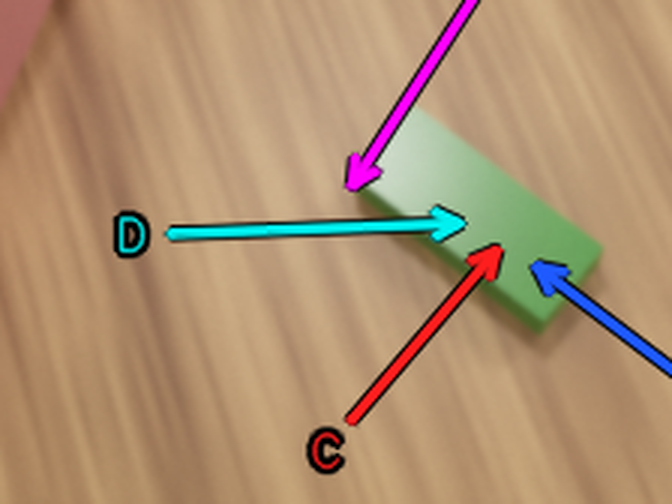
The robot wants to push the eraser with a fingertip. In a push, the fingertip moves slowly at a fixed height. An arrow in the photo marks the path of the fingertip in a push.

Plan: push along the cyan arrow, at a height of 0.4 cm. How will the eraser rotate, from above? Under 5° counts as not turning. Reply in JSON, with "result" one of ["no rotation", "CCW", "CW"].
{"result": "CW"}
